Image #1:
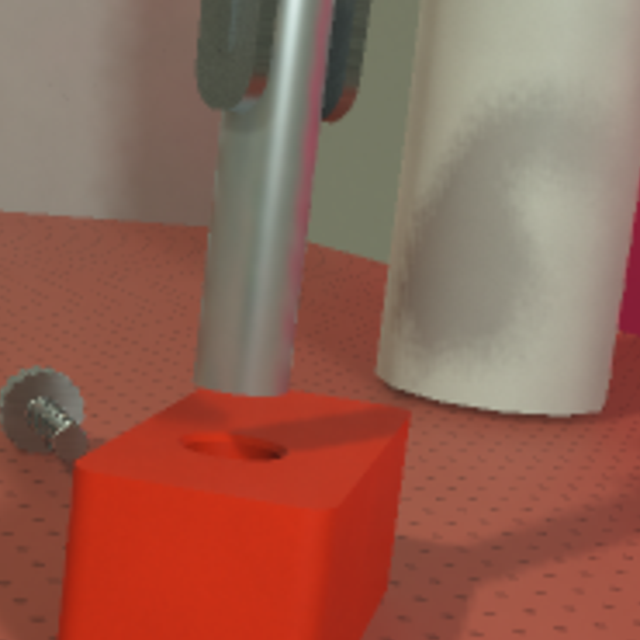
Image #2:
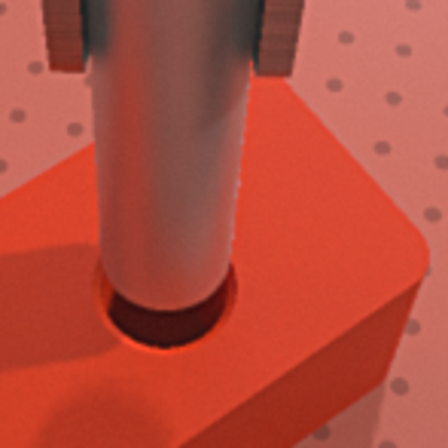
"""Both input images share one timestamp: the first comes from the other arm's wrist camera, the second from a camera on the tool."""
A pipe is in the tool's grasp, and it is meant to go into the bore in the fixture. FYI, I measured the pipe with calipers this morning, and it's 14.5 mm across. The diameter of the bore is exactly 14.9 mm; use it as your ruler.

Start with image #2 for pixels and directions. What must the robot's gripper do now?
It's lined up and straight, so slide it straight in.
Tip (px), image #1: (240, 385)
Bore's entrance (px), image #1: (233, 446)
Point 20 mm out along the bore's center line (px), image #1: (248, 315)
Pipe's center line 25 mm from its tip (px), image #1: (259, 218)
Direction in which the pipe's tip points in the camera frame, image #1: [-0.12, 0.98, 0.18]
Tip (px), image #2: (165, 249)
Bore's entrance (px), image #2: (164, 285)
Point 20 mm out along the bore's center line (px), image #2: (166, 203)
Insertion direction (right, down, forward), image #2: [0.02, 0.53, 0.85]
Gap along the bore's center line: 9.3 mm
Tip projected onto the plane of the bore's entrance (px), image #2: (164, 285)
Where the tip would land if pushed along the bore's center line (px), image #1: (233, 446)
